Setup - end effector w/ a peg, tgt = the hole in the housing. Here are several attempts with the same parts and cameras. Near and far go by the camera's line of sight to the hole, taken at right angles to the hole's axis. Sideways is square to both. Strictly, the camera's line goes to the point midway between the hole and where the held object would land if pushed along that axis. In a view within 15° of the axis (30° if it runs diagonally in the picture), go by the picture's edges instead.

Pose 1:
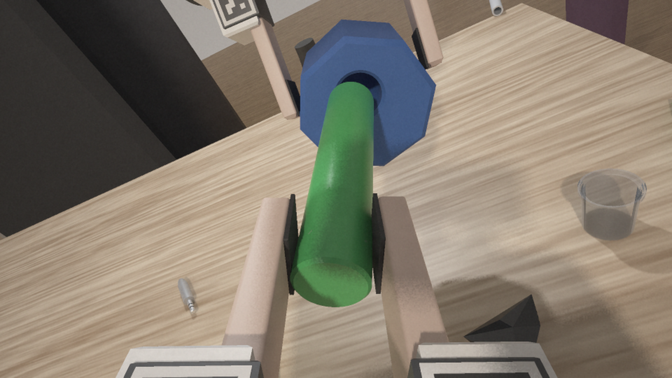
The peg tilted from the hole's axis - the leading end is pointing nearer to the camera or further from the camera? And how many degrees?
6 degrees nearer
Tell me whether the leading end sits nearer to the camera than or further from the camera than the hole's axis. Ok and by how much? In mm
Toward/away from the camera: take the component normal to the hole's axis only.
0 mm
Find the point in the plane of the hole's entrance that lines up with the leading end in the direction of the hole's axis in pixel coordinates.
(350, 99)
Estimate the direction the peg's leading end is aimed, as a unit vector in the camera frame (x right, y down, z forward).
[0.08, -0.65, 0.76]
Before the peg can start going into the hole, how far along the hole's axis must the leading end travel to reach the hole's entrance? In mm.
4 mm

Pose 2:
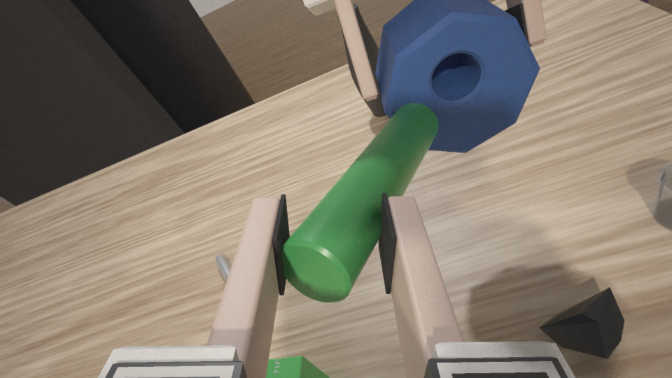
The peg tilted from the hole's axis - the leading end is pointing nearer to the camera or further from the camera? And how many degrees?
18 degrees further
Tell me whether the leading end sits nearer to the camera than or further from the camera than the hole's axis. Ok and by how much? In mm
6 mm further
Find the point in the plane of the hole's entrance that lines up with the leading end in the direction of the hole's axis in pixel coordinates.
(414, 119)
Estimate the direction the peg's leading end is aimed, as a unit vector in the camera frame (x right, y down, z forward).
[0.43, -0.52, 0.74]
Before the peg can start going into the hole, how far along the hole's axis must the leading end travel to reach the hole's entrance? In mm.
4 mm

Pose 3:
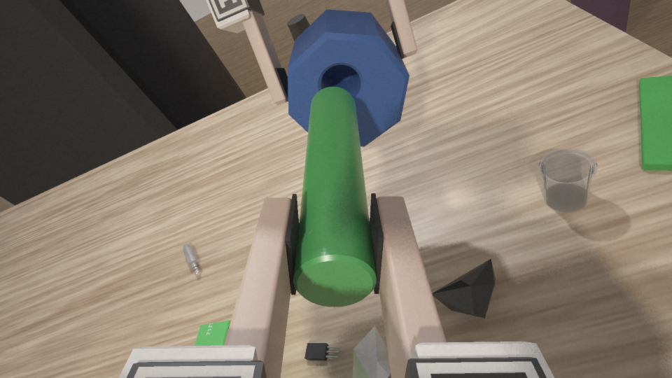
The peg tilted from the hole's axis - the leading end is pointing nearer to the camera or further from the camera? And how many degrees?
0 degrees
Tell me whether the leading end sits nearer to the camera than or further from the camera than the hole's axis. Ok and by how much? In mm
1 mm nearer
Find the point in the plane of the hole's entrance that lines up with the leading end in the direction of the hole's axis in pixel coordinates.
(332, 84)
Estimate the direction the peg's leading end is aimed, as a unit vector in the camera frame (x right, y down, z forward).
[-0.01, -0.63, 0.78]
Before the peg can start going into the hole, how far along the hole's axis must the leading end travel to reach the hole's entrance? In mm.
23 mm

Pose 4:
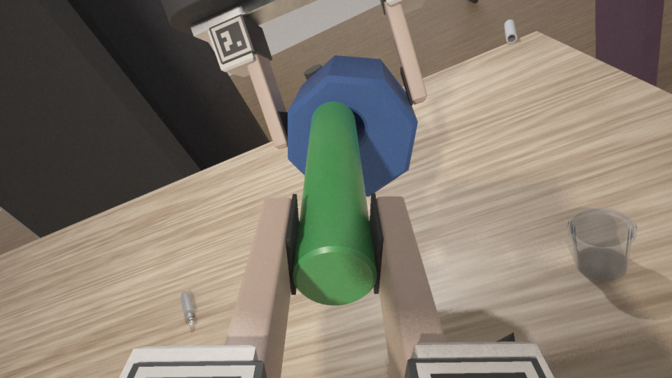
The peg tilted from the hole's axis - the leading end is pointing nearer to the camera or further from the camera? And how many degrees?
2 degrees nearer
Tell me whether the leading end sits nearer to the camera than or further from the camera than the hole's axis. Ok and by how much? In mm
4 mm nearer
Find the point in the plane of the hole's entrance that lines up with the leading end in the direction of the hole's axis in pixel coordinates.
(333, 120)
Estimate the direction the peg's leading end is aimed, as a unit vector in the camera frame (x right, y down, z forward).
[-0.01, -0.55, 0.84]
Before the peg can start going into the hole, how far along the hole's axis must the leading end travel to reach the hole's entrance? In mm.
2 mm

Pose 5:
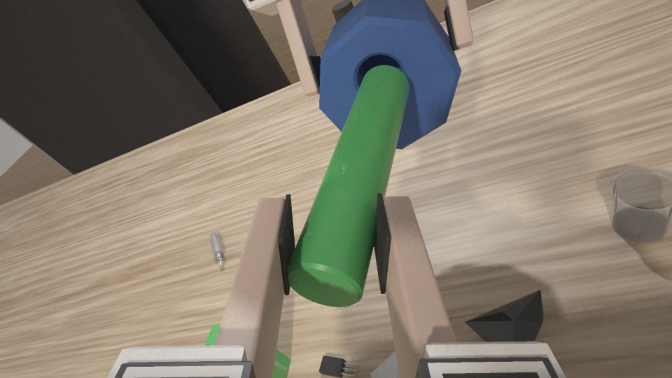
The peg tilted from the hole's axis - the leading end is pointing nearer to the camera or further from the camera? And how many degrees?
7 degrees nearer
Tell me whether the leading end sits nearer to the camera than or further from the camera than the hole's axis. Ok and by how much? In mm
0 mm
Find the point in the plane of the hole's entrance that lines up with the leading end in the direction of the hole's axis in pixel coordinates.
(385, 78)
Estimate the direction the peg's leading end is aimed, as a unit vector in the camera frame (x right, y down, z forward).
[0.25, -0.71, 0.65]
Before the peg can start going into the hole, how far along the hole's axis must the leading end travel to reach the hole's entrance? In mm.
8 mm

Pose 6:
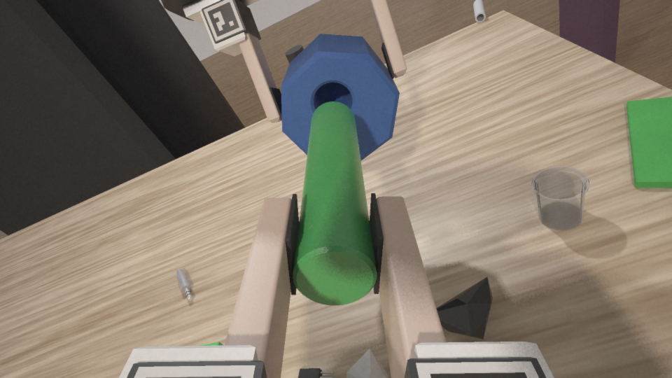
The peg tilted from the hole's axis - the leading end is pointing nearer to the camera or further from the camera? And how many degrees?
0 degrees
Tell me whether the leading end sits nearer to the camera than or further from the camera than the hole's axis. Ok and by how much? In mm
0 mm
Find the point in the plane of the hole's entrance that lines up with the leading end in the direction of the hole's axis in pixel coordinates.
(333, 102)
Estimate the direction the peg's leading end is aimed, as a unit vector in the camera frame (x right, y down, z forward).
[-0.01, -0.55, 0.84]
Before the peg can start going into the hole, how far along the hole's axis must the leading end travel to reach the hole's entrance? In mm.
23 mm

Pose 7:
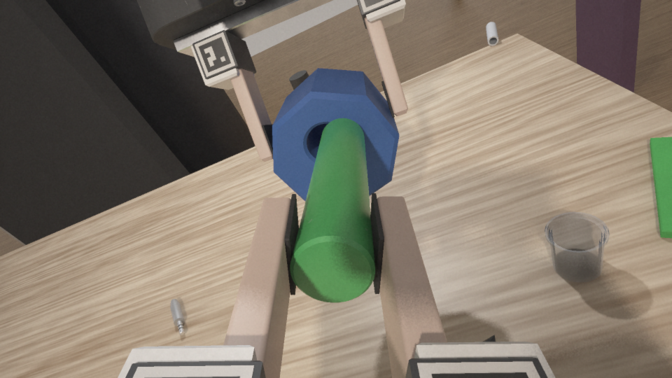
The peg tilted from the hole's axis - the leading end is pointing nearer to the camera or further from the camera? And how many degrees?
4 degrees further
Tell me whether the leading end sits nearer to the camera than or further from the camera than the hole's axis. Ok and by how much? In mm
5 mm nearer
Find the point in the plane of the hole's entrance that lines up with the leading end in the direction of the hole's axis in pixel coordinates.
(343, 136)
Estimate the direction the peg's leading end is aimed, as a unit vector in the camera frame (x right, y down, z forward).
[0.04, -0.46, 0.89]
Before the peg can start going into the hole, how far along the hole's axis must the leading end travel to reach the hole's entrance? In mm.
2 mm
